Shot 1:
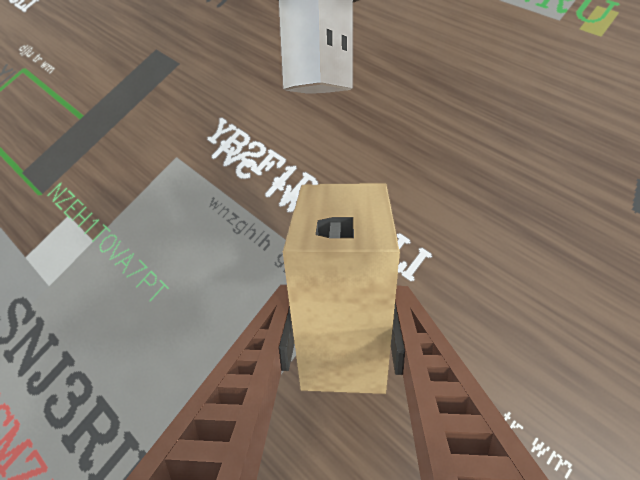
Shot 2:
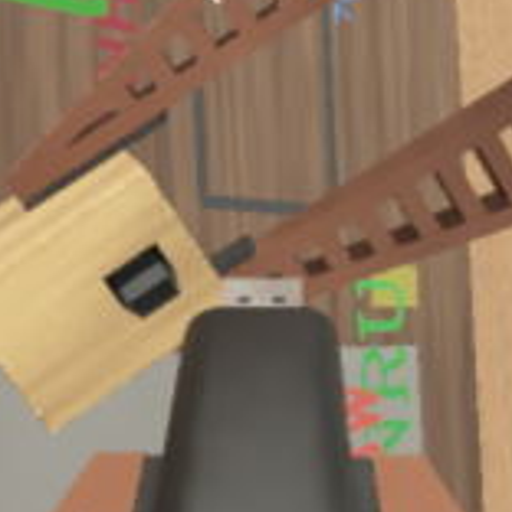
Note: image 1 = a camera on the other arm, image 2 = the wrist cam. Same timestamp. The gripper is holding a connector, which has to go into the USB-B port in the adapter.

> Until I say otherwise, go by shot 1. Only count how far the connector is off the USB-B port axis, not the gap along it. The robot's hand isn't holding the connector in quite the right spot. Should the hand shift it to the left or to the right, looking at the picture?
It should shift it to the right.
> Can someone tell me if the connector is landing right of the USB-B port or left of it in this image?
It's landing left of it.
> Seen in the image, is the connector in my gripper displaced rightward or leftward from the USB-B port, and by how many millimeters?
Leftward, 2.3 mm
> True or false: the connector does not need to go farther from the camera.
False
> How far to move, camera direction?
8.8 mm away from the camera.
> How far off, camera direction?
8.8 mm too close to the camera.
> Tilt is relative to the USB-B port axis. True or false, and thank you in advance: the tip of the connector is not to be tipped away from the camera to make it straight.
False
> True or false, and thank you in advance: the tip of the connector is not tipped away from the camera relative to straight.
True
